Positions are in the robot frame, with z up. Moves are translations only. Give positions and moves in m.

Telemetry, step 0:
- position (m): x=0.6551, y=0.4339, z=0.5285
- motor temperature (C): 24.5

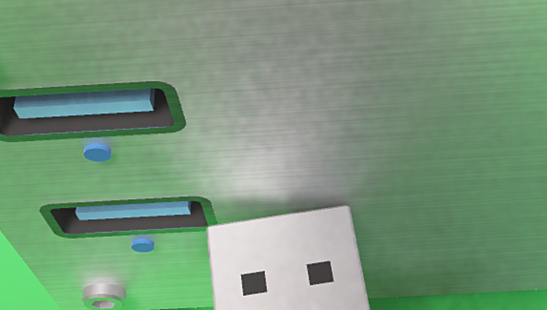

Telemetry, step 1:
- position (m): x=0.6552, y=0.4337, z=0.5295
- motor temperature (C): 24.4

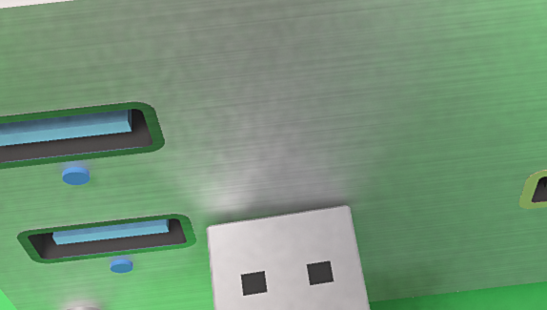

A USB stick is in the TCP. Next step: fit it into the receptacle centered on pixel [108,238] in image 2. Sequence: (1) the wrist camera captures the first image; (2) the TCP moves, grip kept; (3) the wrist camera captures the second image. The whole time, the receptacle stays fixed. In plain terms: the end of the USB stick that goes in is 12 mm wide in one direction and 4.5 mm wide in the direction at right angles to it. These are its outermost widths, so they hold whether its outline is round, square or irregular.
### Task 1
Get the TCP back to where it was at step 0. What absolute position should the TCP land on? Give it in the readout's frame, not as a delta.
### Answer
x=0.6551, y=0.4339, z=0.5285
